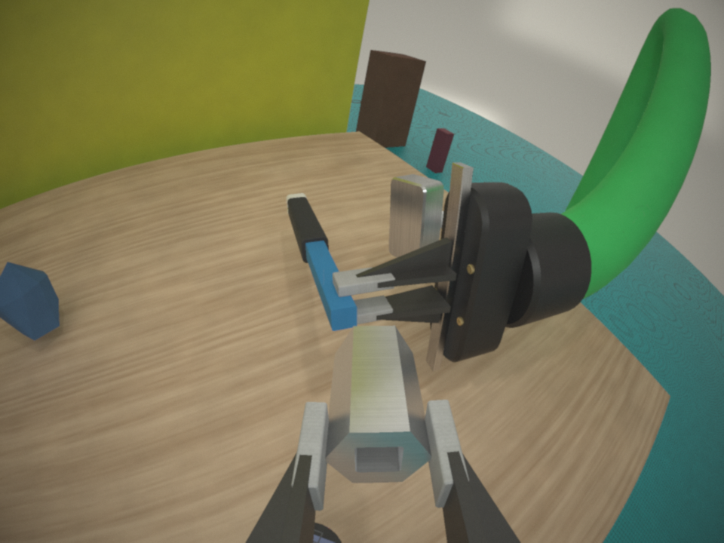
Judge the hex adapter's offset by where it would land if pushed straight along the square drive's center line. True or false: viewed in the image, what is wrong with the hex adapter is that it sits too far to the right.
True
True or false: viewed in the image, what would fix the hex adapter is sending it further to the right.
False
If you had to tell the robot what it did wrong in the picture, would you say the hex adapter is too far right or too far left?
I'd say it's too far right.
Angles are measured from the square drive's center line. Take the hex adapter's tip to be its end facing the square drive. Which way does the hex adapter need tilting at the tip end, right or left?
Left
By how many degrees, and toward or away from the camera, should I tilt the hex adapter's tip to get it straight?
11 degrees, toward the camera.
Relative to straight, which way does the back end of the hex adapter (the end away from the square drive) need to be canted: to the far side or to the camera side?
Far side
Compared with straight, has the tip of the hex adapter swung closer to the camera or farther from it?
farther
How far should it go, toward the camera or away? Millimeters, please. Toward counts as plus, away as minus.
-6 mm
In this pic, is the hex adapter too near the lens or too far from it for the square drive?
Too near
